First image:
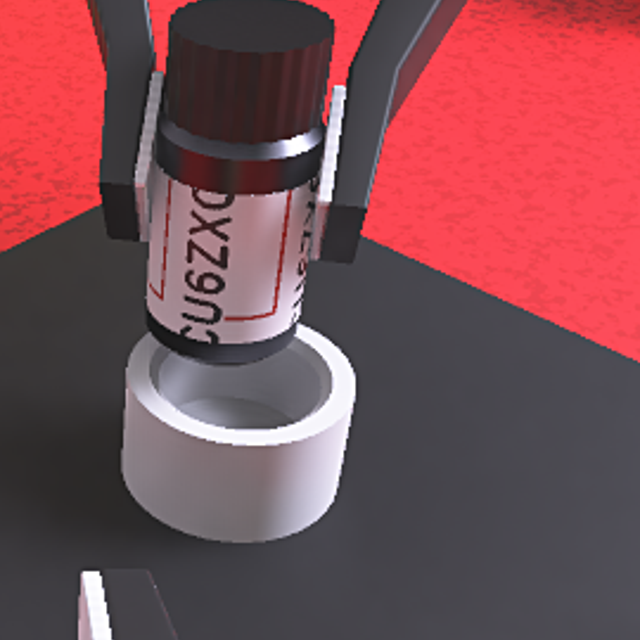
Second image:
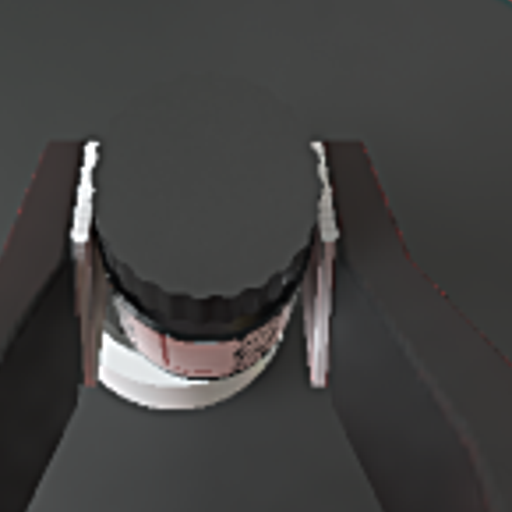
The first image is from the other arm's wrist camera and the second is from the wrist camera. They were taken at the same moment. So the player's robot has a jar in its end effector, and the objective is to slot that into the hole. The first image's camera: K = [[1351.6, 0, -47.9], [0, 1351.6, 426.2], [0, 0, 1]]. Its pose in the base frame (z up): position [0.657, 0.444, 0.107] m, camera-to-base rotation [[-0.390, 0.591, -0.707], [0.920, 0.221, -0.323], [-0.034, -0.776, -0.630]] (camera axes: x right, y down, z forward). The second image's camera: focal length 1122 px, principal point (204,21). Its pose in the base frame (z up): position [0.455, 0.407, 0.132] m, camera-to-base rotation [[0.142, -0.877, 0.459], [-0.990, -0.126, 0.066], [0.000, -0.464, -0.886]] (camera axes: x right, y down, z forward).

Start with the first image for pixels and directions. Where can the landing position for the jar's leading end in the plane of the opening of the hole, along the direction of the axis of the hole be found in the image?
(217,348)
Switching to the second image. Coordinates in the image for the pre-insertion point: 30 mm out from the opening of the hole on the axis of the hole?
(167,179)
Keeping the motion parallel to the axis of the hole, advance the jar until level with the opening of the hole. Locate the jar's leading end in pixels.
(203,298)
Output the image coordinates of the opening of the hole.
(174,256)
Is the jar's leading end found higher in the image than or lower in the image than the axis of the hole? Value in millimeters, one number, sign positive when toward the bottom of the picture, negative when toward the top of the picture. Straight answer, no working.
5.5
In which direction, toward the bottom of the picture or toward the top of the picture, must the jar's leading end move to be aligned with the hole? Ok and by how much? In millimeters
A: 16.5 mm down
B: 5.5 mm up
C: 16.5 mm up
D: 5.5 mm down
B
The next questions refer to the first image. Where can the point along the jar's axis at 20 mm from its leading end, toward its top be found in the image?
(232,212)
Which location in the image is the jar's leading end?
(219,332)
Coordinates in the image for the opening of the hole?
(240,373)
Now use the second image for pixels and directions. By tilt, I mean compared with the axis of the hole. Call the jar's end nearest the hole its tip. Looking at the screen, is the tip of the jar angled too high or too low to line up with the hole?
Too high
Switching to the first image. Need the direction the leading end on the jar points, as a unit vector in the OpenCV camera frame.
[0.03, 0.80, 0.60]
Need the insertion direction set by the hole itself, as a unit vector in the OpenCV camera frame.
[0.03, 0.78, 0.63]
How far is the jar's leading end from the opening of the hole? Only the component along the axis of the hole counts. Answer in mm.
3.0 mm
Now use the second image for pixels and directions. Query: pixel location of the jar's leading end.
(203,292)
